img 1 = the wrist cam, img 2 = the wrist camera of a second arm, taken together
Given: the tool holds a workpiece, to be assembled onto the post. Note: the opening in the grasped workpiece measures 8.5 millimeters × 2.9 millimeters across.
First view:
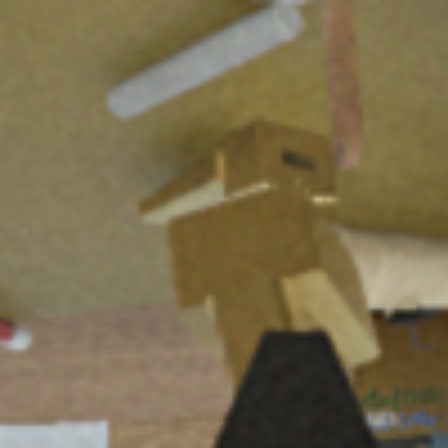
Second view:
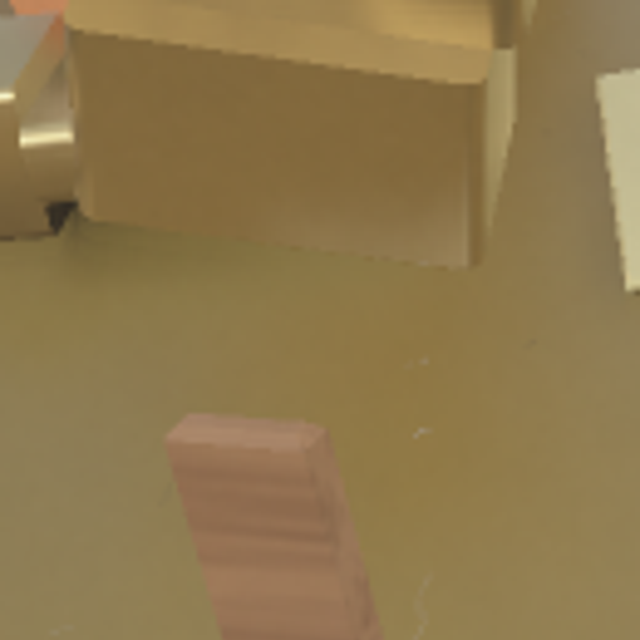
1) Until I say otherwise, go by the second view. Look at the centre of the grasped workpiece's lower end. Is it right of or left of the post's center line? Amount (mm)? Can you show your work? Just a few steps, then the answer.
Leading end at (302, 167), post at (242, 423)
Gap along the axis ≈ 9.3 mm
Pushed straight on, it lands at (347, 344)
Its miss has a component of 121.8 px right
Scale that way ≈ 20.37 px/mm
Offset = 121.8 / 20.37 = 6.0 mm
Final answer: right, 6.0 mm

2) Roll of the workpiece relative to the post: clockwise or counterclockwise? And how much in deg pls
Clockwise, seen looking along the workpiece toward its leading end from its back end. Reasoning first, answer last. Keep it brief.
Across its leading end, its midline runs from (102, 140) to (498, 194)
Matched to the post, that would run from (127, 104) to (478, 231)
So it's rolled about 20° counterclockwise
Final answer: counterclockwise, 20°

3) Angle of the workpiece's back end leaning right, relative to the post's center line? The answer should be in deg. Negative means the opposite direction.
11

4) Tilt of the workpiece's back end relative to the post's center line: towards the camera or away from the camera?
towards

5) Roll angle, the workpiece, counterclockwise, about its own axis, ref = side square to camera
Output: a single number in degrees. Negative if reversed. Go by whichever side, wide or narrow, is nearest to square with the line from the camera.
-10

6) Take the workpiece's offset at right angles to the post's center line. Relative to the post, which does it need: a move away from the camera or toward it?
toward
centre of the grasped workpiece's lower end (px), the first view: (266, 246)
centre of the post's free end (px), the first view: (349, 157)
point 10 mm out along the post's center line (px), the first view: (357, 251)
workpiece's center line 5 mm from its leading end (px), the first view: (274, 289)
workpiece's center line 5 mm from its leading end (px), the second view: (299, 78)
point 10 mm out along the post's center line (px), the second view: (188, 229)
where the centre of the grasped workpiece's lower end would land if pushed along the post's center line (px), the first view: (261, 158)

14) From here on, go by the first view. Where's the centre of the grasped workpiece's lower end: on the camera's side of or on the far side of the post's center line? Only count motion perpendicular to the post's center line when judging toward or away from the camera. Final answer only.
camera's side

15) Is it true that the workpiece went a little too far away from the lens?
No
